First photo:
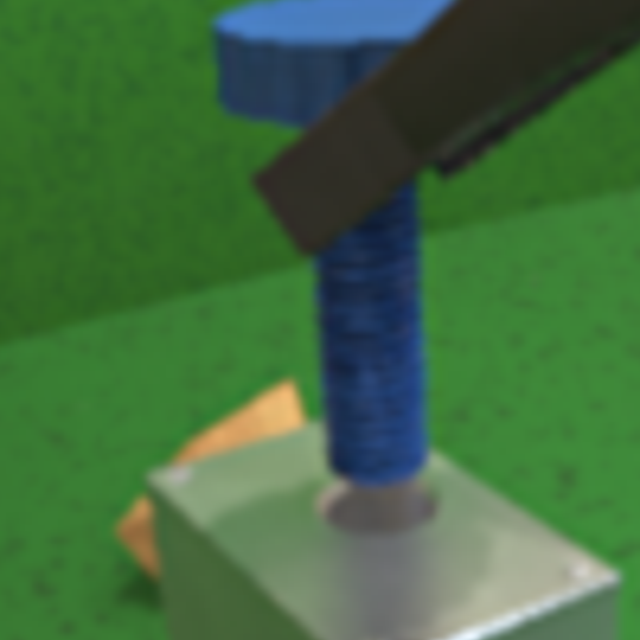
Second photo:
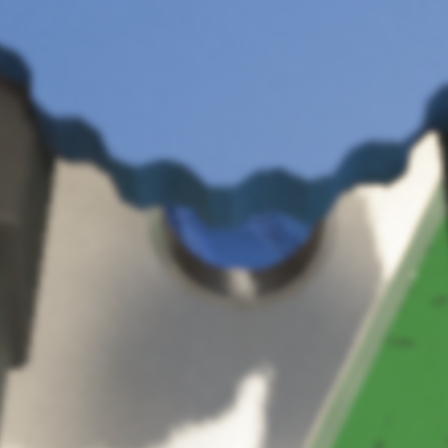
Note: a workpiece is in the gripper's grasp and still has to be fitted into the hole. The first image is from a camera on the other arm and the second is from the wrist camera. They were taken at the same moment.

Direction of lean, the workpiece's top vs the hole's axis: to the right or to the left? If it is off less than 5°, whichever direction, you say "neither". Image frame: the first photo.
neither
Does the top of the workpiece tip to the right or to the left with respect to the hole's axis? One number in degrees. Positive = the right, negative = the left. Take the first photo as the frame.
0
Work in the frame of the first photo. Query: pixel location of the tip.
(376, 463)
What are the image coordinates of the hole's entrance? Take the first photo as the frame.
(379, 502)
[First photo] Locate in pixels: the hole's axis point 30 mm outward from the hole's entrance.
(372, 357)
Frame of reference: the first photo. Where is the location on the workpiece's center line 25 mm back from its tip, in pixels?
(370, 339)
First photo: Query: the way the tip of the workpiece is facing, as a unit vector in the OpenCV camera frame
[-0.01, 0.89, 0.46]
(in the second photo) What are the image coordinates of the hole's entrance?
(243, 213)
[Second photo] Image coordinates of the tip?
(243, 194)
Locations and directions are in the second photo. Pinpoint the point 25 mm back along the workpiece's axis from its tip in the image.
(243, 130)
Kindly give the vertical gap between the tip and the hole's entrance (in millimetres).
9
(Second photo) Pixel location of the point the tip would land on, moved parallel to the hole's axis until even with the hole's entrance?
(243, 212)
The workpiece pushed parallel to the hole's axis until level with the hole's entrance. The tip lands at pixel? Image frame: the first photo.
(378, 502)
